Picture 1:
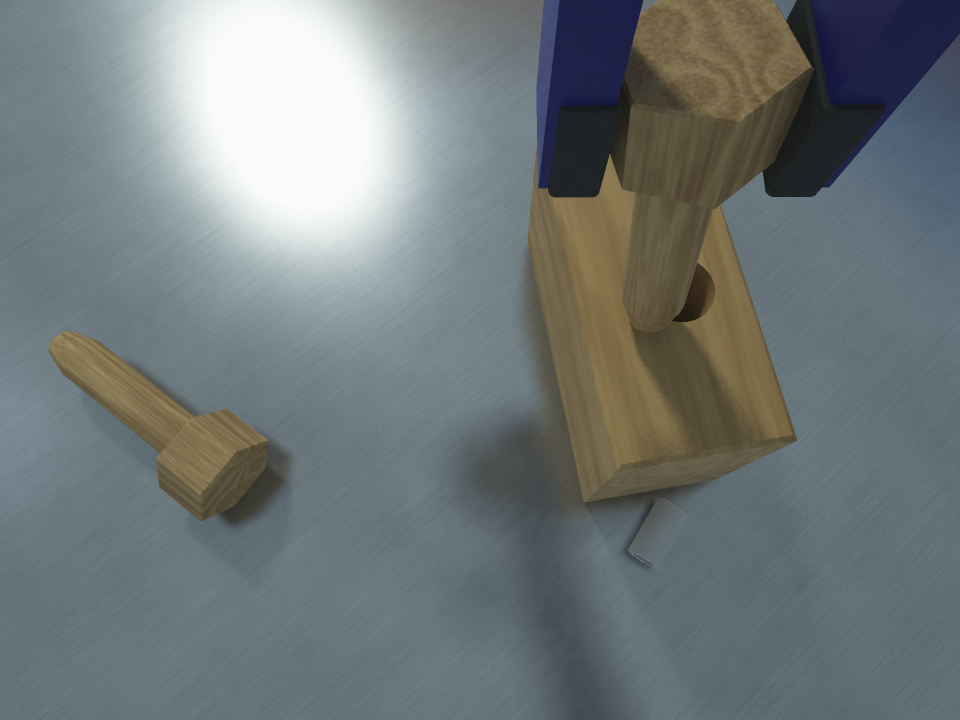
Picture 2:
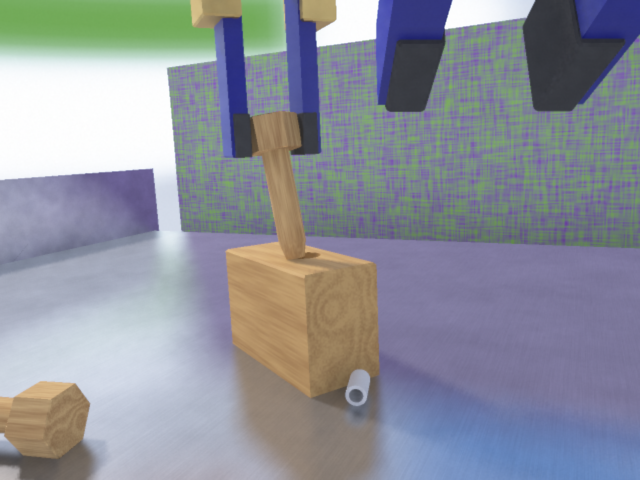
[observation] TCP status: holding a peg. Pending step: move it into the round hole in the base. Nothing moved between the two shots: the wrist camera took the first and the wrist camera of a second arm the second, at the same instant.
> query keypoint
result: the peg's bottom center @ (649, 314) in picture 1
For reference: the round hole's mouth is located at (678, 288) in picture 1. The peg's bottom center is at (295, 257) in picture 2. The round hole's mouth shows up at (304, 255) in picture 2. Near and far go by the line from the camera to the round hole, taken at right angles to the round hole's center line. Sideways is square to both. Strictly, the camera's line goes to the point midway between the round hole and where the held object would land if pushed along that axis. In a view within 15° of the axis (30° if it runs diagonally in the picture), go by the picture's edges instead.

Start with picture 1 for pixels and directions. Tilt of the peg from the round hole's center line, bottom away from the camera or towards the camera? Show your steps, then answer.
Bottom at (649, 314)
50 mm back along its center line: (676, 188)
If it were straight, that would be at (705, 216)
The difference has a component of 14.5 px away from the camera
At about 4.42 px/mm, that's 14.5 / 4.42 = 3.3 mm
Its top leans asin(3.3 / 50) = 4° that way, so its bottom points towards the camera
Final answer: towards
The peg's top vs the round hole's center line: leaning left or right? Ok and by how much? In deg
9° left
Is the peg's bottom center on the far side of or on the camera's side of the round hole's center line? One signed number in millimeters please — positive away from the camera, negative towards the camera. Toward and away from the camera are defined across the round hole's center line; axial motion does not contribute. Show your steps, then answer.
Picture 1: bottom at (649, 314), round hole at (678, 288)
Picture 2: bottom at (295, 257), round hole at (304, 255)
Let g be the gap along the axis, d the offset away from picture 1's camera, and s the offset to the right in picture 1
s ≈ -3.2 mm
In picture 1 it looks -9.6 mm out along the axis: 0.48 g + 0.88 d + 0.02 s = -9.6
In picture 2 it looks -1.1 mm out along the axis: 0.98 g + 0.19 d - 0.04 s = -1.1
Solving: g = 0.9 mm, d = -11.4 mm
Final answer: -11.4
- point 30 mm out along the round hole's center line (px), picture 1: (713, 233)
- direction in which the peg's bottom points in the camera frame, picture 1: [0.11, 0.45, 0.89]
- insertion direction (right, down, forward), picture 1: [0.02, 0.32, 0.95]
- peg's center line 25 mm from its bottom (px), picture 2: (287, 215)
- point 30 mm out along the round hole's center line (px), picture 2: (302, 205)
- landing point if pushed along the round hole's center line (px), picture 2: (295, 259)
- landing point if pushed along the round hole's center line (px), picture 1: (648, 316)
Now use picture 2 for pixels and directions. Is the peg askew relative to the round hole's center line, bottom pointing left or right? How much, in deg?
8° right
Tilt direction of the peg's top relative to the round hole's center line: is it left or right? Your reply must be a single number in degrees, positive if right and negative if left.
-8
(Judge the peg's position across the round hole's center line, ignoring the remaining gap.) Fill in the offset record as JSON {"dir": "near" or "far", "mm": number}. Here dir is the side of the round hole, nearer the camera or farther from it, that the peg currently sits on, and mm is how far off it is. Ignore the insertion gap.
{"dir": "near", "mm": 10.5}
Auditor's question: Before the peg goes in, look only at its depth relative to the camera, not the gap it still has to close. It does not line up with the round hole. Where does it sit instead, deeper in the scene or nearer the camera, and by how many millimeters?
Nearer the camera, 10.5 mm
